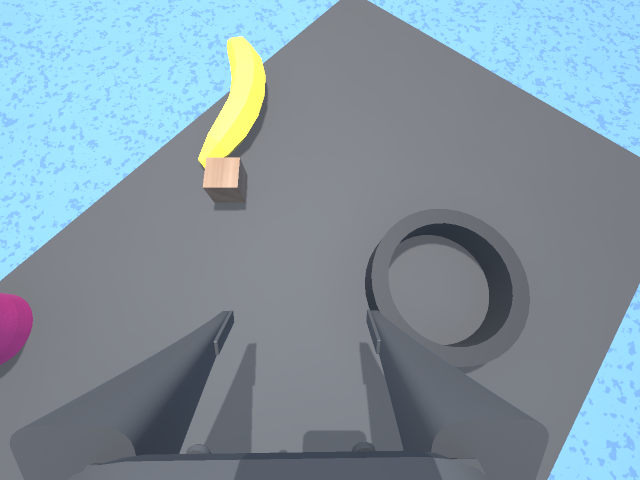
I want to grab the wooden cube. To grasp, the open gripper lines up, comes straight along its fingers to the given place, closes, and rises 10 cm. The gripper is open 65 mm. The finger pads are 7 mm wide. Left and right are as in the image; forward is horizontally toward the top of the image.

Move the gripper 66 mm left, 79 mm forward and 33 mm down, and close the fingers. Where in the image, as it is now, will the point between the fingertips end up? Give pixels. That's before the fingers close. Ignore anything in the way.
(208, 197)

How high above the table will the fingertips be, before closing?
18 mm

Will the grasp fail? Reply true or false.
true

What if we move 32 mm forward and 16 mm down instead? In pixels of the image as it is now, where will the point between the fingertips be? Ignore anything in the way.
(303, 259)

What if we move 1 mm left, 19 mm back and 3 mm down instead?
(297, 357)

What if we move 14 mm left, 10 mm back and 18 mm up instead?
(264, 338)

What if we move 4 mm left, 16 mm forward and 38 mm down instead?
(297, 293)

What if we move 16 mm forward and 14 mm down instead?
(302, 287)

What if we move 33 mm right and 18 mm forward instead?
(366, 280)
